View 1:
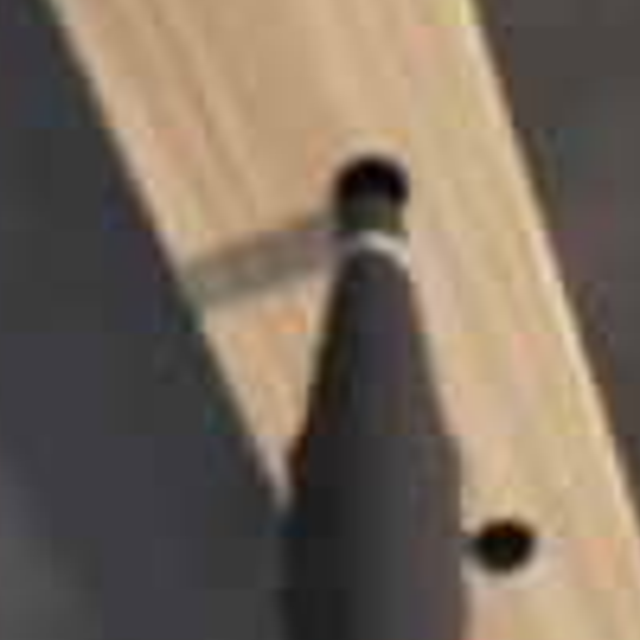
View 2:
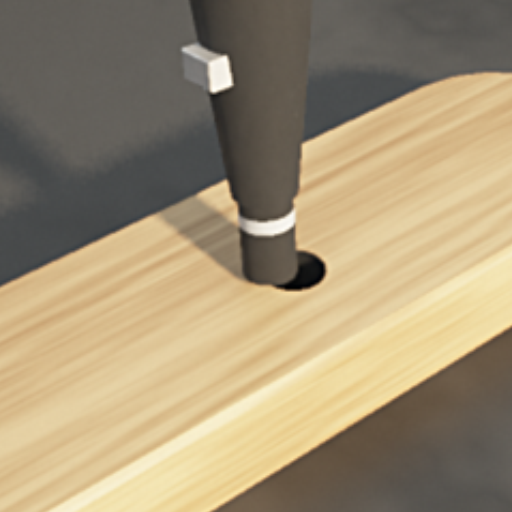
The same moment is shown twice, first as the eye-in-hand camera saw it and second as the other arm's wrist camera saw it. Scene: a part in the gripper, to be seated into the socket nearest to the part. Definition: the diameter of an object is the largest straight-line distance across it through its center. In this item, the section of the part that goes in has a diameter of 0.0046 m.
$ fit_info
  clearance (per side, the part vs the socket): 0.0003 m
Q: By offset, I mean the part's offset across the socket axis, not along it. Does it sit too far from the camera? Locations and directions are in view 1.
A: Yes.
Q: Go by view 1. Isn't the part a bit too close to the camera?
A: No
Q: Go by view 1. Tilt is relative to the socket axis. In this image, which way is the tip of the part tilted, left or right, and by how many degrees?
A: Right, 7 degrees
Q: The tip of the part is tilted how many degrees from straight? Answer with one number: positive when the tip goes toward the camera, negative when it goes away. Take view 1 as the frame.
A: -2°
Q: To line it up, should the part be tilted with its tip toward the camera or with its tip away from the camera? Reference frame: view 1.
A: Tilt it 2° with its tip toward the camera.
